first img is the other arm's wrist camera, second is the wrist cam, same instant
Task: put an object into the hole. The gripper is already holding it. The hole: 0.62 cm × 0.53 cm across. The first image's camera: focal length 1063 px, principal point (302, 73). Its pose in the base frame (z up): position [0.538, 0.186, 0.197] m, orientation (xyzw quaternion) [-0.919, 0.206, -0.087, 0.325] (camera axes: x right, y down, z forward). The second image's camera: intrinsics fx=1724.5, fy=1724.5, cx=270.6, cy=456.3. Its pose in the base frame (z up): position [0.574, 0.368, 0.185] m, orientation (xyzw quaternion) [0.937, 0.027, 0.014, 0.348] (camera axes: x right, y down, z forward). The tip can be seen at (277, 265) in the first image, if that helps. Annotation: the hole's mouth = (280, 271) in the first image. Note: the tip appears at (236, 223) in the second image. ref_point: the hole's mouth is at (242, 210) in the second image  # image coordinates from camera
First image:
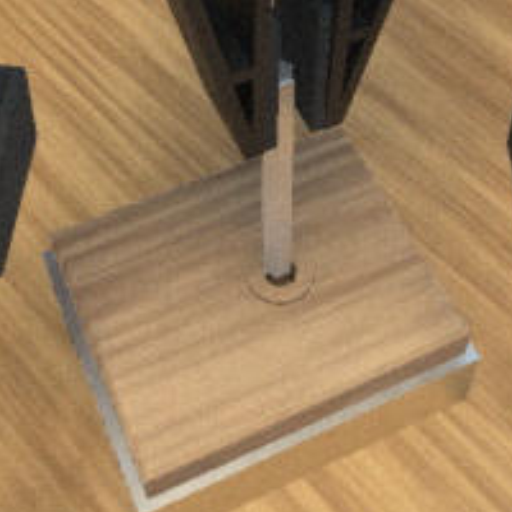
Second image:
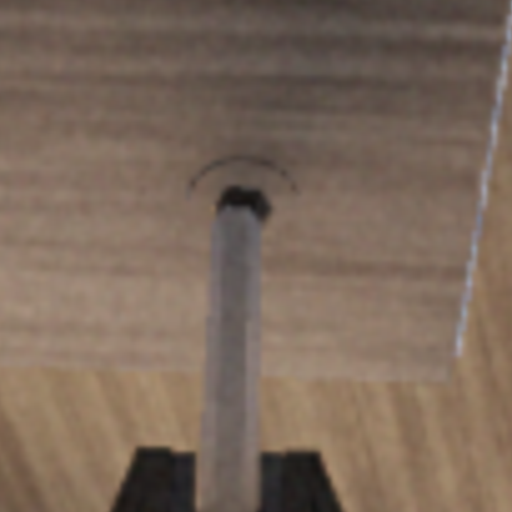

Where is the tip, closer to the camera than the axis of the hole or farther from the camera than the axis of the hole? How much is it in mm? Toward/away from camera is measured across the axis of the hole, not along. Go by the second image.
0 mm

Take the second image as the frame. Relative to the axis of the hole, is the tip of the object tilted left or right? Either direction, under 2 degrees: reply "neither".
neither

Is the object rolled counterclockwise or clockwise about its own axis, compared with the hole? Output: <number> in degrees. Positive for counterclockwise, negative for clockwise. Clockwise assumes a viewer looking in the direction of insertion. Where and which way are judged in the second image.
+1
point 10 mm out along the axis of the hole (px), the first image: (280, 242)
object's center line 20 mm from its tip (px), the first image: (277, 205)
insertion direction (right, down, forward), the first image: [-0.03, 0.63, 0.77]
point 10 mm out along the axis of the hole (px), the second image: (242, 264)
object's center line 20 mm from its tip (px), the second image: (233, 338)
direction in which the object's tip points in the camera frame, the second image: [0.00, -0.66, 0.75]
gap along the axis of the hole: 2 mm
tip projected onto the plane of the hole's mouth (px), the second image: (236, 211)
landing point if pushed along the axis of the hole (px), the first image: (277, 272)
